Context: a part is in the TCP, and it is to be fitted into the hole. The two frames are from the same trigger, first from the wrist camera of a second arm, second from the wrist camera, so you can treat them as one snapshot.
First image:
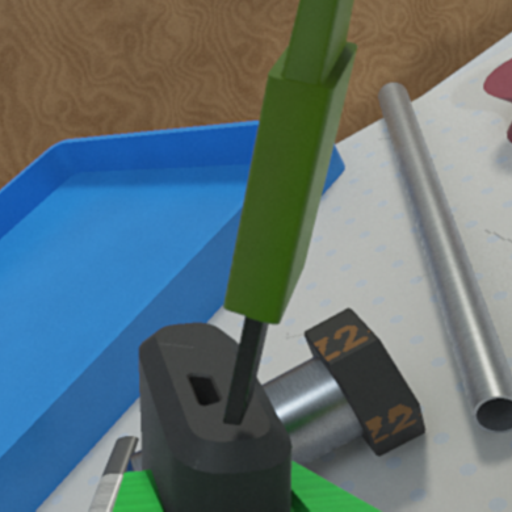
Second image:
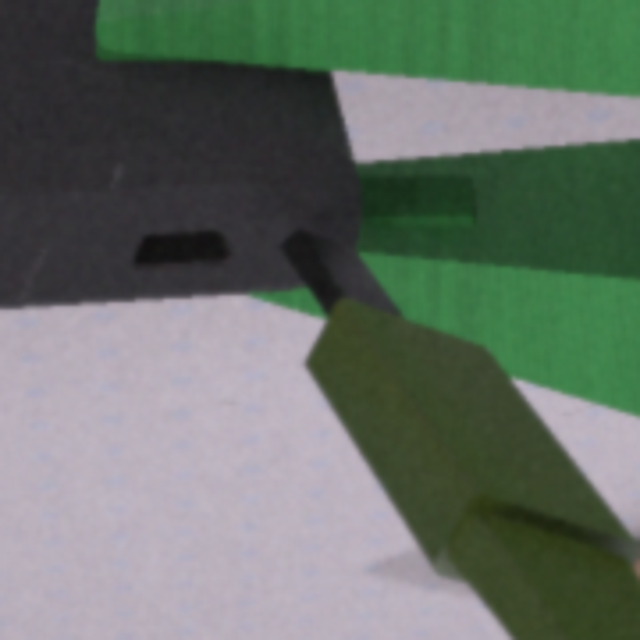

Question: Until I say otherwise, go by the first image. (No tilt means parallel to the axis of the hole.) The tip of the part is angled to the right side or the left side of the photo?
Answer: It is angled to the left side.
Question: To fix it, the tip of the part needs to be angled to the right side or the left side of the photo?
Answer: It needs to be angled to the right side.
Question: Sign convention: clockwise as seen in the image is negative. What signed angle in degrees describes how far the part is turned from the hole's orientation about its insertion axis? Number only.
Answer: -29.2
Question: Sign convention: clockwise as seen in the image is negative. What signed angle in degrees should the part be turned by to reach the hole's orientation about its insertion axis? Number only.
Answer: 29.2
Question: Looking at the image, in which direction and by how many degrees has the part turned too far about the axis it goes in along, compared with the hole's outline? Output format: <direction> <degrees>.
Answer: clockwise 29.2
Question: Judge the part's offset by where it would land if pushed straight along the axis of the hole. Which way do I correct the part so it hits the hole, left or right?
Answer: left
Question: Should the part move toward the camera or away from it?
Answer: away
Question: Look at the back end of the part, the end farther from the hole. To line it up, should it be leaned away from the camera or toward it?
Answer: Away
